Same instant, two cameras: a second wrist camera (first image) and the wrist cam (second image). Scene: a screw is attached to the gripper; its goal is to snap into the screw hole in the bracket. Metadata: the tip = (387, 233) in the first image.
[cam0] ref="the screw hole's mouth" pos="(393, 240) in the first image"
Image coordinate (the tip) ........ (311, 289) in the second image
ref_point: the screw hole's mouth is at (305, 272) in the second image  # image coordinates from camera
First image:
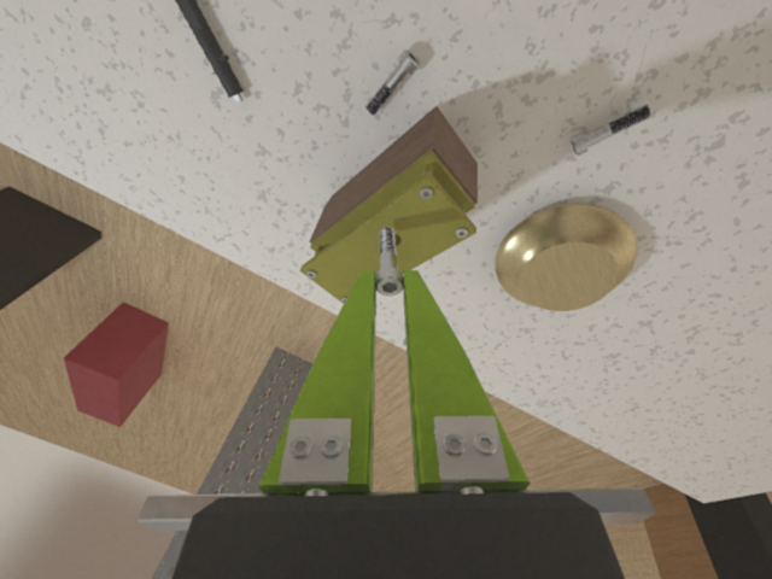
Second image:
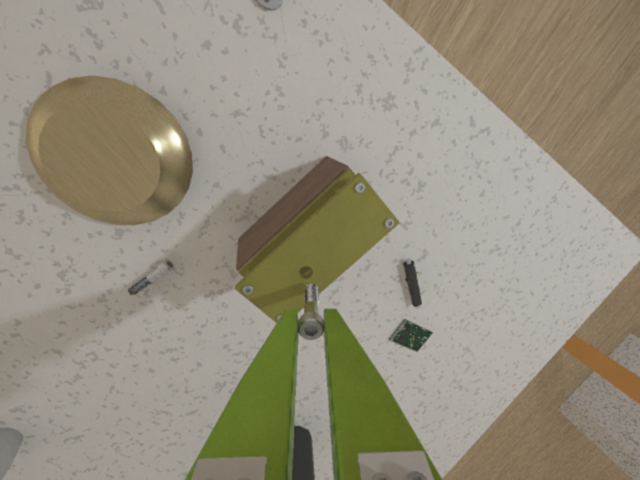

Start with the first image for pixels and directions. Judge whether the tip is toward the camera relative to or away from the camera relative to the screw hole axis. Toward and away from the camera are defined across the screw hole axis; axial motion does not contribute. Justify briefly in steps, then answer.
The first image: tip at (387, 233), screw hole at (393, 240)
The second image: tip at (311, 289), screw hole at (305, 272)
Let g be the gap along the axis, d the offset away from the first image's camera, and s the offset to the right in the first image
s ≈ -4.1 mm
In the first image it looks -3.0 mm out along the axis: 0.62 g + 0.78 d + 0.01 s = -3.0
In the second image it looks 10.5 mm out along the axis: 0.44 g - 0.83 d - 0.35 s = 10.5
Solving: g = 5.4 mm, d = -8.1 mm
Final answer: toward
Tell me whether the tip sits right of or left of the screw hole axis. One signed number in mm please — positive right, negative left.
-4.1
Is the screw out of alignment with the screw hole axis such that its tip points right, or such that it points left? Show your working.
Tip at (387, 233)
30 mm back along its center line: (389, 272)
If it were straight, that would be at (379, 273)
The difference has a component of 9.7 px right
At about 2.21 px/mm, that's 9.7 / 2.21 = 4.4 mm
Its rear end leans asin(4.4 / 30) = 8° that way, so its tip points left
Final answer: left
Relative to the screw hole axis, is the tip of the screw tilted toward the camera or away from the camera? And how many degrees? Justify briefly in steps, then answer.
If it were straight, the screw would be seen about 38° from end-on
It's seen about 36° from end-on
Its rear end leans 38 - 36 = 2° toward the camera, so its tip points away from the camera
Final answer: away, 2 degrees
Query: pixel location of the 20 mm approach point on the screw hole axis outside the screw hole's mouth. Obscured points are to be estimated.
(389, 264)
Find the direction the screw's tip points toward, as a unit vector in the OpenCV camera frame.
[-0.03, -0.71, 0.71]
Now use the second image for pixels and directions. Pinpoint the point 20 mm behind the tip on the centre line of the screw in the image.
(311, 307)
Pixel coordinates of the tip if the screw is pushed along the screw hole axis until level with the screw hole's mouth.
(310, 285)
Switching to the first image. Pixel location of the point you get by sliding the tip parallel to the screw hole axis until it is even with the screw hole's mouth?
(388, 226)
